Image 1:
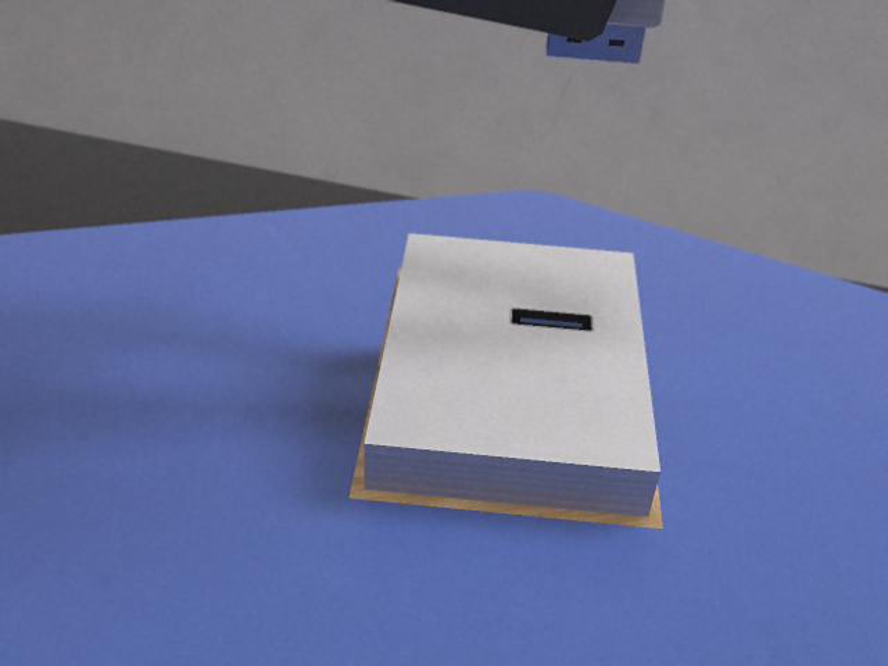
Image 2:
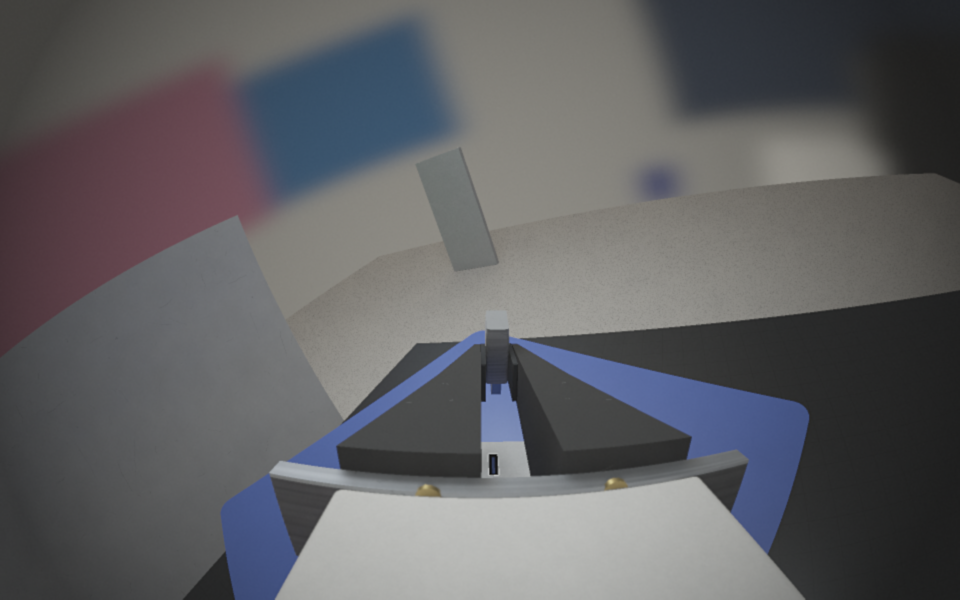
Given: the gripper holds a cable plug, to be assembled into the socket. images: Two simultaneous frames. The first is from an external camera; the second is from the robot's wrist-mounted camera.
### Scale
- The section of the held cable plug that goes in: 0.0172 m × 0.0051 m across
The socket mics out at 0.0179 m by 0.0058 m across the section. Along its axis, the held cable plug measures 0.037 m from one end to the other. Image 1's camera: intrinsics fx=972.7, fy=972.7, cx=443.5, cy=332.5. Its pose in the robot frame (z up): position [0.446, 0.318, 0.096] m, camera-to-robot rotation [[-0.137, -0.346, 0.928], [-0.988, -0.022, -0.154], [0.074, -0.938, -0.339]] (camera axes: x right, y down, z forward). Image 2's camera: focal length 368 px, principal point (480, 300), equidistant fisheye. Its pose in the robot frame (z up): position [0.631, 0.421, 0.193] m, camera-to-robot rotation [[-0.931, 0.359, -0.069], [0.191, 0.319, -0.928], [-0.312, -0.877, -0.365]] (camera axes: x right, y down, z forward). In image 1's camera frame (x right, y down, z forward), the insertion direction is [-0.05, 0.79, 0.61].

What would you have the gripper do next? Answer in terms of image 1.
It's lined up and straight, so push it straight in.
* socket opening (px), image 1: (551, 319)
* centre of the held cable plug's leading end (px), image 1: (592, 55)
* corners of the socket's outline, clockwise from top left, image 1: (512, 308), (591, 315), (592, 331), (511, 323)
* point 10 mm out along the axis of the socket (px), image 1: (557, 283)
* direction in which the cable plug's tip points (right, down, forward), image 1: [-0.05, 0.79, 0.61]
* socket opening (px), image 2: (493, 464)
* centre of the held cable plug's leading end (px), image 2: (495, 384)
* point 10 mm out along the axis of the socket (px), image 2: (493, 453)
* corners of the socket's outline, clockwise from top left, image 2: (488, 454), (497, 454), (498, 475), (488, 475)
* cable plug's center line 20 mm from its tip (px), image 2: (496, 351)
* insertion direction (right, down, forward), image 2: [0.00, 0.92, 0.38]
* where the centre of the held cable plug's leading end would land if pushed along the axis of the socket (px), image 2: (492, 464)
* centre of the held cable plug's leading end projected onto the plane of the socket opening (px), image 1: (552, 319)
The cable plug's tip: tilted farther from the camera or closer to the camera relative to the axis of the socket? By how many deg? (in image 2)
0 deg
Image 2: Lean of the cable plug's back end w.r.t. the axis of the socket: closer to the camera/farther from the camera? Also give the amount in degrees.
0 deg
